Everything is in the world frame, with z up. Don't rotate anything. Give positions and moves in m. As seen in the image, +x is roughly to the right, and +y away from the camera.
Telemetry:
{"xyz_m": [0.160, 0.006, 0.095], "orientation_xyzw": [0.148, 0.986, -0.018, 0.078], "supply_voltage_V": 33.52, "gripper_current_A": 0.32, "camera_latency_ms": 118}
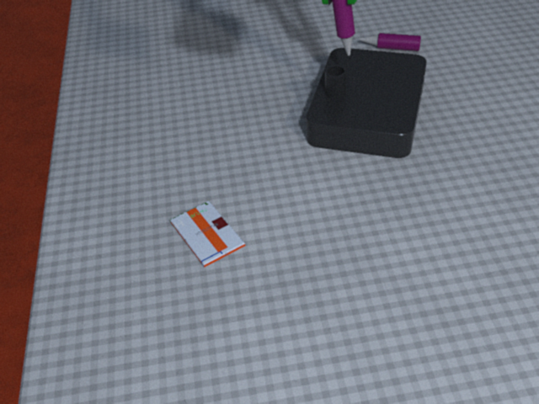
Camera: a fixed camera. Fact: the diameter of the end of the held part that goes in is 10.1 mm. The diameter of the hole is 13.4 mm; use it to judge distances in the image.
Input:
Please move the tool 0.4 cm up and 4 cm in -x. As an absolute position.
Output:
[0.120, 0.006, 0.099]
